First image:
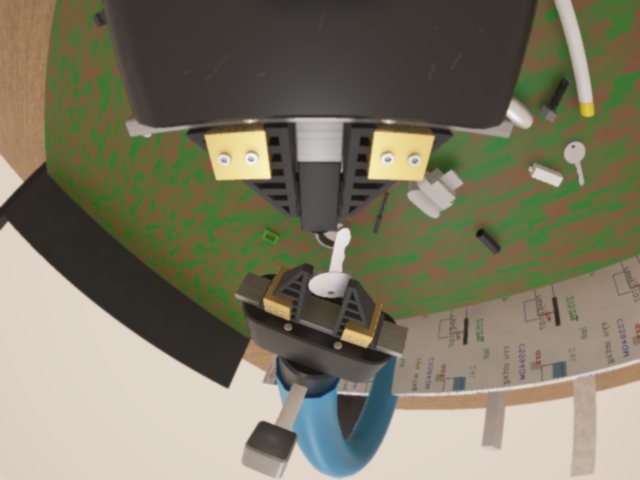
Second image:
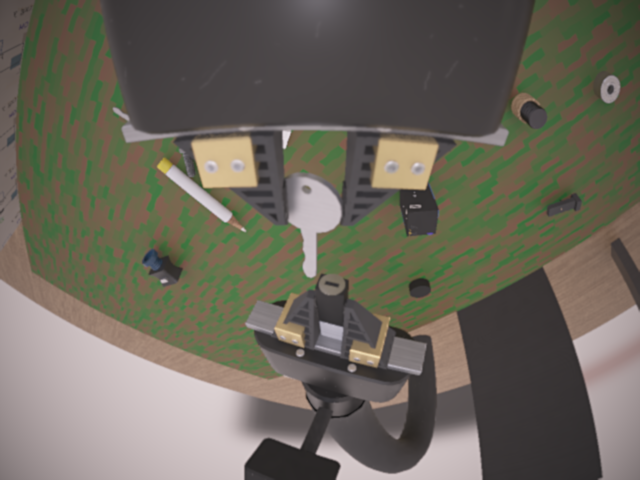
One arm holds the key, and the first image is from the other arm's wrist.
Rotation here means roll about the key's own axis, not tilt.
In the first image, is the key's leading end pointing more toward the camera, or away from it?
Toward
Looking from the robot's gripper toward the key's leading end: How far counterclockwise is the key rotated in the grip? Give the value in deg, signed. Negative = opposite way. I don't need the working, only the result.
-20
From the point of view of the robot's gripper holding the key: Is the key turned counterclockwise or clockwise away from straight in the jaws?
Clockwise
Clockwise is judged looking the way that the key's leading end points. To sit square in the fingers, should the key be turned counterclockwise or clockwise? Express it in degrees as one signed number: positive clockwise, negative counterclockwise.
-20
